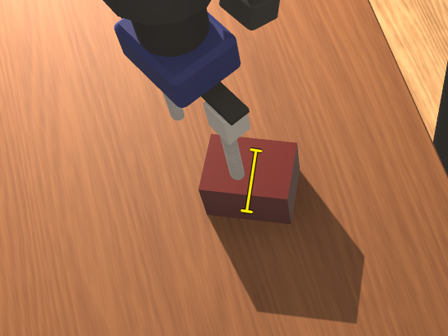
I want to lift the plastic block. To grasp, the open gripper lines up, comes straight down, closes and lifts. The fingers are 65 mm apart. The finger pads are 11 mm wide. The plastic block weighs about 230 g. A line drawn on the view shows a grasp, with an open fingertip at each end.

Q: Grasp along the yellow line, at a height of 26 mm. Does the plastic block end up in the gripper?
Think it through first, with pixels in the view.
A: Open fingertips: (246, 211) and (256, 150)
Way in: clear.
The fingers overlap it by 26 mm from their tips.
Width at the pads: 58 mm
Once gripped, the pads press on it head-on.
Weight: about 230 g
Center of mass: (251, 179), 1 mm horizontally from the middle of where it's gripped
The pads can hold that.
Answer: Yes
